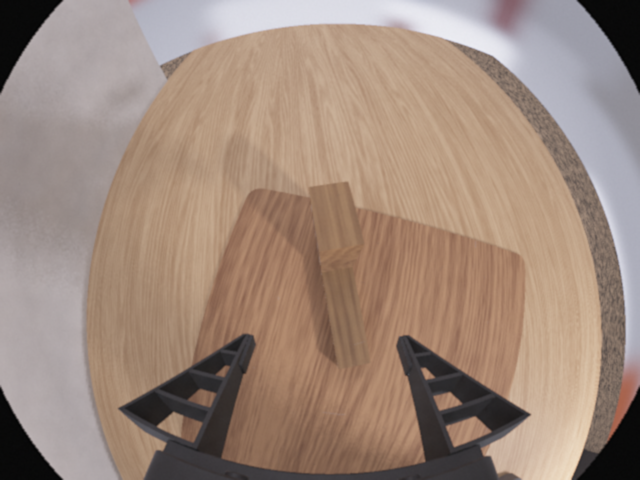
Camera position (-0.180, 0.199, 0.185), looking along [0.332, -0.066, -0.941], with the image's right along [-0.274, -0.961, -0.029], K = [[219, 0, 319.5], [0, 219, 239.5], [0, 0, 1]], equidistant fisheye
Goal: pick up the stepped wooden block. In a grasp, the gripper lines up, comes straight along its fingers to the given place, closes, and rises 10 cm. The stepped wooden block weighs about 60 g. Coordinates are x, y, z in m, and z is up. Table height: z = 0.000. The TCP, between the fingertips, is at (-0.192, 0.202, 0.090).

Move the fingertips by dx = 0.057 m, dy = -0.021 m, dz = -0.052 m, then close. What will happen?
It's held firmly, and lifts cleanly.

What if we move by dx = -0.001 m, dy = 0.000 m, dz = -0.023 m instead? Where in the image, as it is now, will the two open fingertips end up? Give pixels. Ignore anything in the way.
(268, 336) and (384, 337)

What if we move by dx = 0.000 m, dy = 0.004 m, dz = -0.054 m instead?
(274, 332) and (366, 334)

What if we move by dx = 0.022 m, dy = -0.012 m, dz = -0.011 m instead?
(273, 290) and (398, 290)

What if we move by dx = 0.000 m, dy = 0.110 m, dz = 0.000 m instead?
(110, 354) and (178, 384)
